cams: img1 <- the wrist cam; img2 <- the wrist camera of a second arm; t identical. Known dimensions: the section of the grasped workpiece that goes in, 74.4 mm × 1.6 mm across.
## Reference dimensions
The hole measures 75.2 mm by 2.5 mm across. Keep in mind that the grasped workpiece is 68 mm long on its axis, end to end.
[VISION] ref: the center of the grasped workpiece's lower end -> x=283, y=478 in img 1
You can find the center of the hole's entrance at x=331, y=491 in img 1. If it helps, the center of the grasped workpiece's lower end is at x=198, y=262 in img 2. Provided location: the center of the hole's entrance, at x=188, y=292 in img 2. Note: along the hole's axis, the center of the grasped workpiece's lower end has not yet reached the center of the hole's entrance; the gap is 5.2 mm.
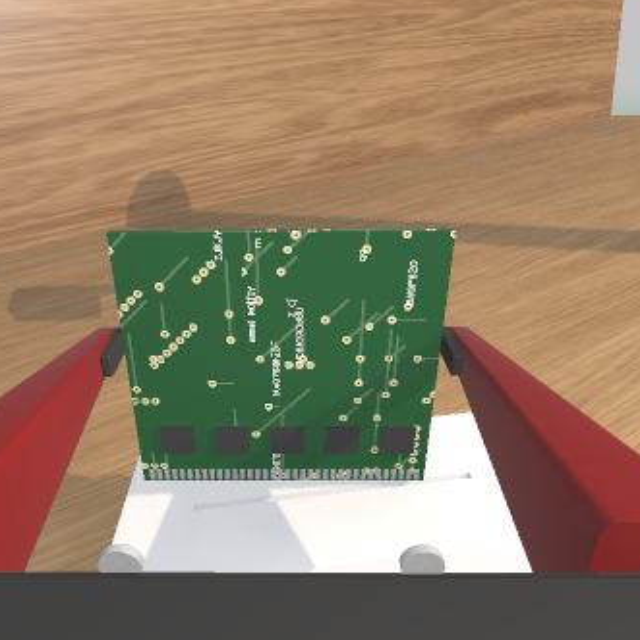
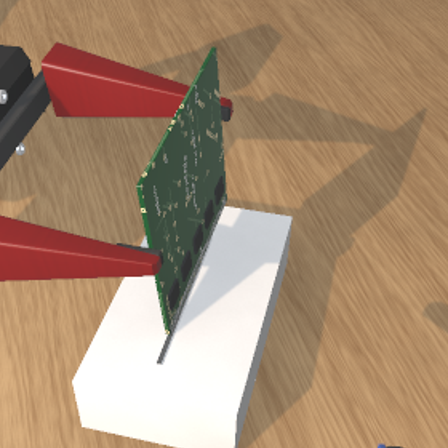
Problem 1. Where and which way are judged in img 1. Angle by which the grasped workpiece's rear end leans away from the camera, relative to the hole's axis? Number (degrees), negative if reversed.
-3
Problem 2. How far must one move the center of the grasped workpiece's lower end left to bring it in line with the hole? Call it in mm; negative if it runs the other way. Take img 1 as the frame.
-12.3
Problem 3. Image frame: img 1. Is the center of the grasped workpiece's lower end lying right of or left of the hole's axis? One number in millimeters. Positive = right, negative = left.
-12.3
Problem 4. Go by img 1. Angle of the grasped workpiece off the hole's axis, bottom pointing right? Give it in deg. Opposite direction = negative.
-6
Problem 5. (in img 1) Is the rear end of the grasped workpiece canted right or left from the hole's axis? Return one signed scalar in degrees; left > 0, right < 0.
-6
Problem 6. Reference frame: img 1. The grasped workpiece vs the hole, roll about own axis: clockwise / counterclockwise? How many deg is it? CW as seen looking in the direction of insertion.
clockwise, 3°
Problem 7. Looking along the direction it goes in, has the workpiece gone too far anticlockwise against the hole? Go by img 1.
No
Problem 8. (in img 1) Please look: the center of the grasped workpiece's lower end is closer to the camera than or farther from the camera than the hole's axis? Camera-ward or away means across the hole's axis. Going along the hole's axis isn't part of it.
farther
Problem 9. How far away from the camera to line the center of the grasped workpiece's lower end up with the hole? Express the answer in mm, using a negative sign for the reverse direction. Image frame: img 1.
-1.1
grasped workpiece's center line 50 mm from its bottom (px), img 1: x=281, y=308
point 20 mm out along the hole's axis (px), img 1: x=324, y=429
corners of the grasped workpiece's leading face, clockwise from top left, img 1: x=151, y=476, x=416, y=476, x=417, y=480, x=150, y=480
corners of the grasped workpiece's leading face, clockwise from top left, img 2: x=222, y=202, x=226, y=202, x=171, y=332, x=167, y=331
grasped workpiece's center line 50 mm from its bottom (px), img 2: x=185, y=157
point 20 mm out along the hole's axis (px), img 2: x=187, y=252
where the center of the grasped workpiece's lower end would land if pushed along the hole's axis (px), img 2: x=198, y=272
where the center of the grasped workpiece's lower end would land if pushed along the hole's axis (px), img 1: x=285, y=494
